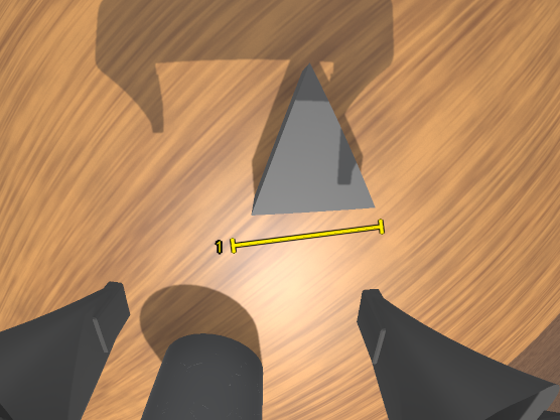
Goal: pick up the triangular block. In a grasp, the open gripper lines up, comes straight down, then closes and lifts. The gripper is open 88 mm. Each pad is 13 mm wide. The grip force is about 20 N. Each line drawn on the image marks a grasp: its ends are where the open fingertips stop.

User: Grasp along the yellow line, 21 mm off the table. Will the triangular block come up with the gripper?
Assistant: No
